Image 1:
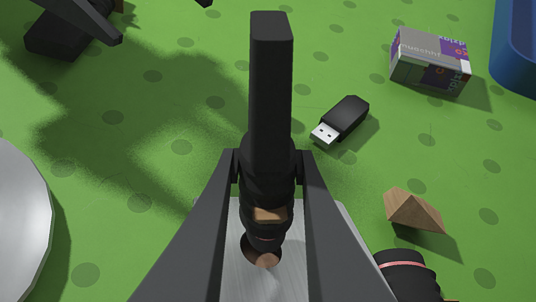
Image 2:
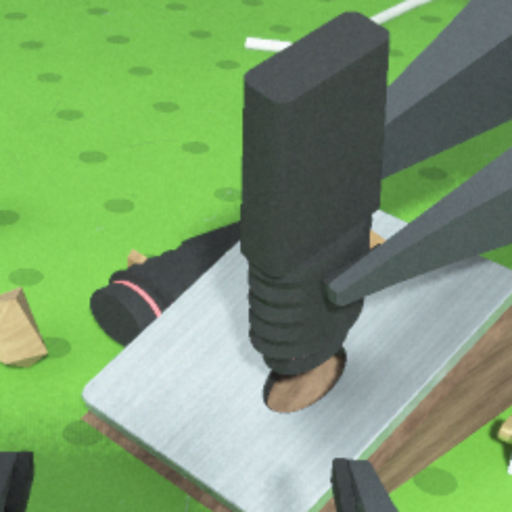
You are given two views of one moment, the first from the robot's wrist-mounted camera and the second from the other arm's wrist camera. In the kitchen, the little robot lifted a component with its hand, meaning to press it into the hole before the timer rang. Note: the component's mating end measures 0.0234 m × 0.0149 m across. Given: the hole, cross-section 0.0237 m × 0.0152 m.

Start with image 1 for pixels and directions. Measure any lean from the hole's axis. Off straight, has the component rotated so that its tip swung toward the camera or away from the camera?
Away from the camera
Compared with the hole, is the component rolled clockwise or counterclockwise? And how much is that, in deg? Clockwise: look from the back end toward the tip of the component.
Clockwise, 6°
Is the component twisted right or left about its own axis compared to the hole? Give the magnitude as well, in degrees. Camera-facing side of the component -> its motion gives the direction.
Left, 6°
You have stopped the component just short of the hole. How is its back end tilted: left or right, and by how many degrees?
Left, 6°
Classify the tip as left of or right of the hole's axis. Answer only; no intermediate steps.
Right
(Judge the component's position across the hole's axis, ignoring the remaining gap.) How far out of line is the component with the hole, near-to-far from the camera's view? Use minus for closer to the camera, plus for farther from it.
-3 mm
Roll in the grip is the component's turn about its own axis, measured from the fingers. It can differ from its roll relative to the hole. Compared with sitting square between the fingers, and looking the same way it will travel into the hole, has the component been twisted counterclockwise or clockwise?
counterclockwise
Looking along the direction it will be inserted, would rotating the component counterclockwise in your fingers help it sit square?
No
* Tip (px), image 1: (265, 231)
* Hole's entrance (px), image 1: (260, 247)
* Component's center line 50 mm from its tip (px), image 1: (268, 111)
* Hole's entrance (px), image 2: (304, 375)
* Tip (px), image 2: (305, 343)
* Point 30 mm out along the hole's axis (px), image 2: (284, 290)
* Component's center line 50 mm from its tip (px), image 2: (312, 179)
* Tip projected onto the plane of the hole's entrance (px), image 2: (311, 367)
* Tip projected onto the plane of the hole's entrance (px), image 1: (262, 251)
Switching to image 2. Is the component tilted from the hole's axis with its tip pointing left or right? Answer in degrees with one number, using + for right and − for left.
-9
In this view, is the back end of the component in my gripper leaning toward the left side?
No
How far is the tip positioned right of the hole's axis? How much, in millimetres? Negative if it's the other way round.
2
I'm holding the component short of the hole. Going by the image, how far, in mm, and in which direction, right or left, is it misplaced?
2 mm, right
